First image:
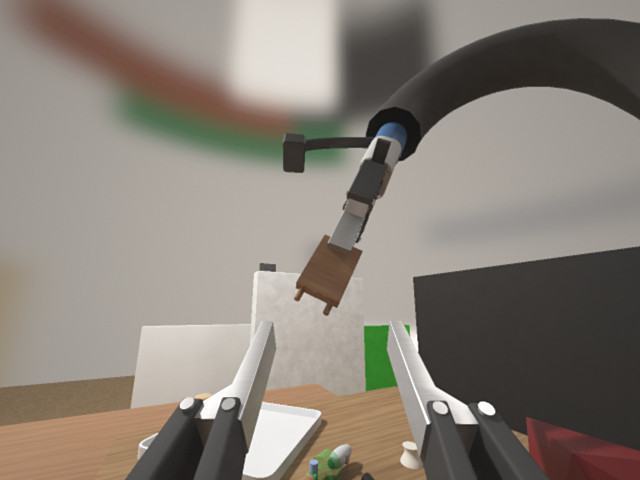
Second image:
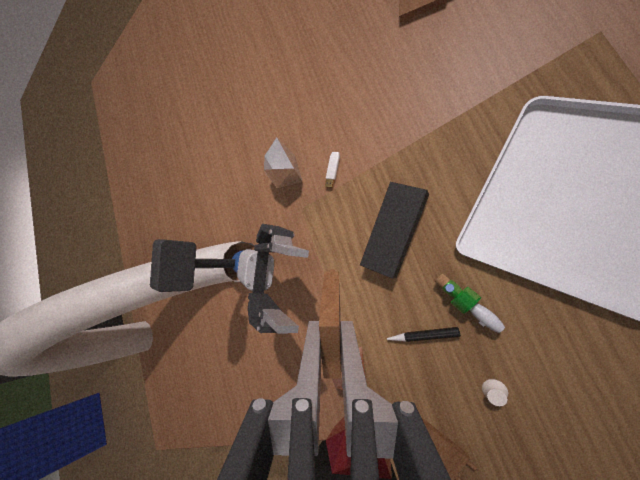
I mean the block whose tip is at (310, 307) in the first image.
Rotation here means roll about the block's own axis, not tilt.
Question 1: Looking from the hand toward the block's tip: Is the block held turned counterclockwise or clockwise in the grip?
Counterclockwise
